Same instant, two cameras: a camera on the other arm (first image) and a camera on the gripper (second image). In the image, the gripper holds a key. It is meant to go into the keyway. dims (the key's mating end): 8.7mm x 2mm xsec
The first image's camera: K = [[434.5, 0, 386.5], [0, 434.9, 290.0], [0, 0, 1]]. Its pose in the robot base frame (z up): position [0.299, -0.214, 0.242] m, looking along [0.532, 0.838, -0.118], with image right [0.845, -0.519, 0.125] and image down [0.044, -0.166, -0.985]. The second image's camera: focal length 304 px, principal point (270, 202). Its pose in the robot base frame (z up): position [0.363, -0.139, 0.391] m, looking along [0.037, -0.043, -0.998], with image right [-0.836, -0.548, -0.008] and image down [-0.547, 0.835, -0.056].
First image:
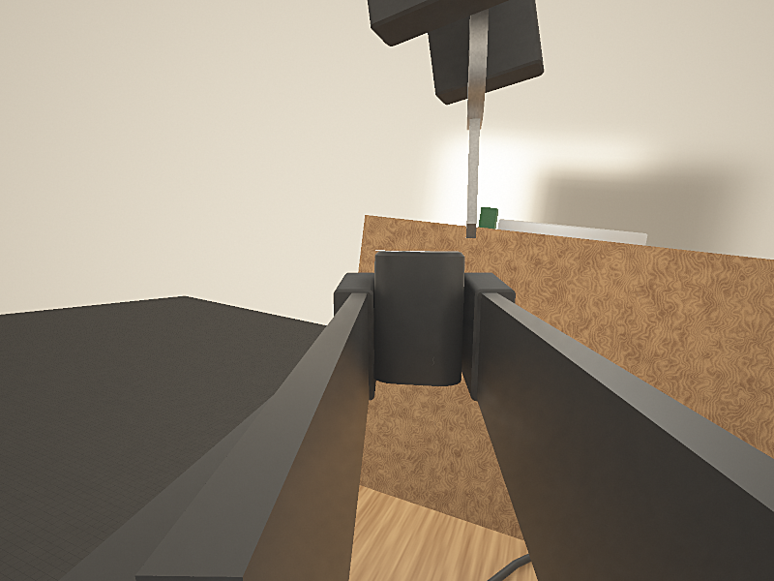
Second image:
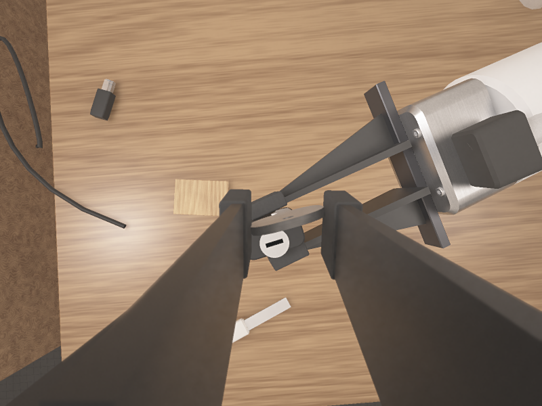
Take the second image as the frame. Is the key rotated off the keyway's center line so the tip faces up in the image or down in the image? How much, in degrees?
0 deg
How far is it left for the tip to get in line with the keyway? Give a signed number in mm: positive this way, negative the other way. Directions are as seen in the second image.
2.0
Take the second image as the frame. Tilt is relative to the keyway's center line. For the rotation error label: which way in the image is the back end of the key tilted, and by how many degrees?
Right, 2°
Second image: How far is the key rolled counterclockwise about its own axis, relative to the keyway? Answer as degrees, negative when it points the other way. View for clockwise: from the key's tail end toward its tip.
-2
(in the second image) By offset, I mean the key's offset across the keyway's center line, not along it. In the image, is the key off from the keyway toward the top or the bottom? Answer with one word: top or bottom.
top
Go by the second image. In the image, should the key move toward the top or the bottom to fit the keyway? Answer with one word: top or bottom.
bottom
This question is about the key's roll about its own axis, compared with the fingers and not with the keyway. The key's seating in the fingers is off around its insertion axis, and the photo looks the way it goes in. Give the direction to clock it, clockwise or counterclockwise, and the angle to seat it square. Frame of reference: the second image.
clockwise, 16°
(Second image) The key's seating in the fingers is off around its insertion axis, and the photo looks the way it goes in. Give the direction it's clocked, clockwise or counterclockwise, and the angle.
counterclockwise, 16°
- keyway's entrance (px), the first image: (405, 251)
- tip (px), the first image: (470, 238)
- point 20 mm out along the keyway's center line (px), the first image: (406, 163)
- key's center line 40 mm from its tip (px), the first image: (477, 38)
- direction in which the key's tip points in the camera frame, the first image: [-0.01, 0.99, 0.13]
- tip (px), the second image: (278, 211)
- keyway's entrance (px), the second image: (274, 243)
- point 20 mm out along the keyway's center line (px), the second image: (276, 251)
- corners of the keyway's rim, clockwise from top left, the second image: (265, 243), (282, 238), (283, 242), (266, 248)
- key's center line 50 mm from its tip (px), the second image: (291, 223)
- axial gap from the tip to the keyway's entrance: 3.0 mm
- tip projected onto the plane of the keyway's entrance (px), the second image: (278, 211)
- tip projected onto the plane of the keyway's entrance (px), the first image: (470, 252)
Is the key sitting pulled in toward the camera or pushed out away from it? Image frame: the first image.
Pulled in toward the camera, 7.0 mm.
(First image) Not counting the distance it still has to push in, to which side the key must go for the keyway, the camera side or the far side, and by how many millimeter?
To the far side, 7.0 mm.
